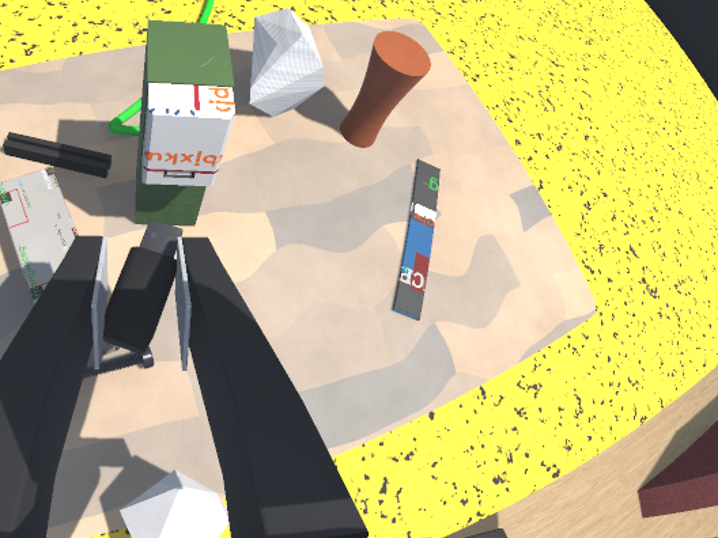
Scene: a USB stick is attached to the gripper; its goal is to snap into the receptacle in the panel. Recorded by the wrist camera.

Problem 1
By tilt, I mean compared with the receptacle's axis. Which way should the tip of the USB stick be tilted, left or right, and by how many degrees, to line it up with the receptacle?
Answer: Left, 19 degrees

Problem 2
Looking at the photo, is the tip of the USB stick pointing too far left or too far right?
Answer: It's pointing too far right.

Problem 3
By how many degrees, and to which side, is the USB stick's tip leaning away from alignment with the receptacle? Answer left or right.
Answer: 19 degrees, right

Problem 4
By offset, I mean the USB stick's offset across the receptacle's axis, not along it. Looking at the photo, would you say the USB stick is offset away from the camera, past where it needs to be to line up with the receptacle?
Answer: No

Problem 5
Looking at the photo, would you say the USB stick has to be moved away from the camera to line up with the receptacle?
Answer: Yes

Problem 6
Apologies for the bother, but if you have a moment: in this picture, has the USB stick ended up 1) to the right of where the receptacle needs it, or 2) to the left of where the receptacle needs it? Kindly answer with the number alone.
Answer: 2

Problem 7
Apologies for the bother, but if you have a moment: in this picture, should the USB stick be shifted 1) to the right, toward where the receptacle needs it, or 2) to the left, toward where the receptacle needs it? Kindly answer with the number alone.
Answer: 1
